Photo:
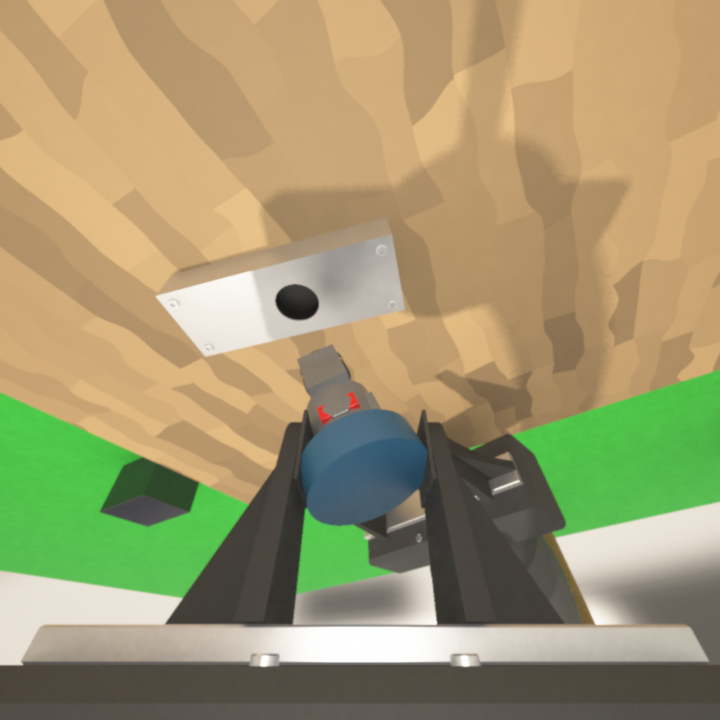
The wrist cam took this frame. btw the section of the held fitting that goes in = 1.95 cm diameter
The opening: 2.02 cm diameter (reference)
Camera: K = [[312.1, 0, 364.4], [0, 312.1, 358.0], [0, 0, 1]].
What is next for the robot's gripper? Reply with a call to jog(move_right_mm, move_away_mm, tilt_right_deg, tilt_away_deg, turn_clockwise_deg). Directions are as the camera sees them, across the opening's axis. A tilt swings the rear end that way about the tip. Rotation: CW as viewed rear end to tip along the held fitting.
jog(-13.5, -10.1, -14, 11, 0)
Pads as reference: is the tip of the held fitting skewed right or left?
Left
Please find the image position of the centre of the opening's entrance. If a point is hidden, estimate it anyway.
(297, 303)
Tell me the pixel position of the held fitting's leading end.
(322, 366)
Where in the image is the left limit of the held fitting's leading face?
(300, 367)
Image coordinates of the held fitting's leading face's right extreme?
(342, 365)
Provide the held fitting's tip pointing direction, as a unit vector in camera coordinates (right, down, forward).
[-0.34, -0.54, 0.77]
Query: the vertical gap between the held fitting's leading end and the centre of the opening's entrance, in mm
31.9 mm
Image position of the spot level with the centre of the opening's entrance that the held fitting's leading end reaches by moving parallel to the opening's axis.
(323, 322)
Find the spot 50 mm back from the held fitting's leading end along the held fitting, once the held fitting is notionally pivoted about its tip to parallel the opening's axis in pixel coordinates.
(318, 475)
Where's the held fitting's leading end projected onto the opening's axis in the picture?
(291, 346)
